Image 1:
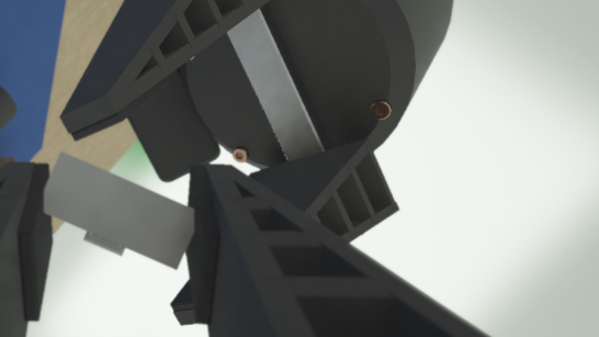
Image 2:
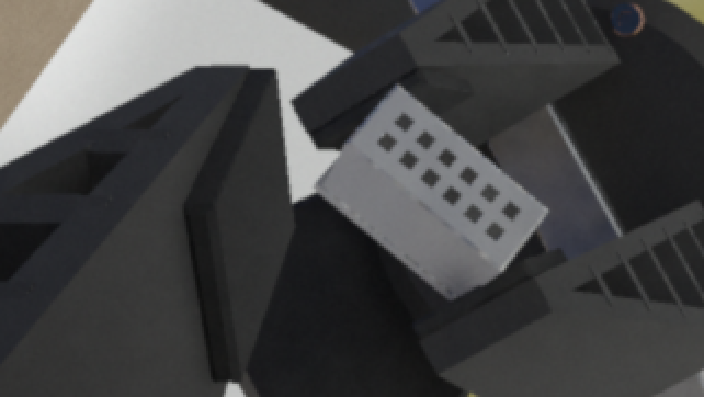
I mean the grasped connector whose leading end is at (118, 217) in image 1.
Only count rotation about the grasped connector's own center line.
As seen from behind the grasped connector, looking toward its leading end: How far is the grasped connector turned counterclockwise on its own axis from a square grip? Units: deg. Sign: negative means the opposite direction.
-23
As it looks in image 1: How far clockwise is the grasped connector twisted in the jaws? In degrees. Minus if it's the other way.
23
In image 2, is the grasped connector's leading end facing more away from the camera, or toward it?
toward
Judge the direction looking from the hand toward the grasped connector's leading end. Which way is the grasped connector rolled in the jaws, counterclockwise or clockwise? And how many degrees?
clockwise, 23°
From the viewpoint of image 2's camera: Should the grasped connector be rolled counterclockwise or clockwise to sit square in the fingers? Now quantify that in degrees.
clockwise, 23°
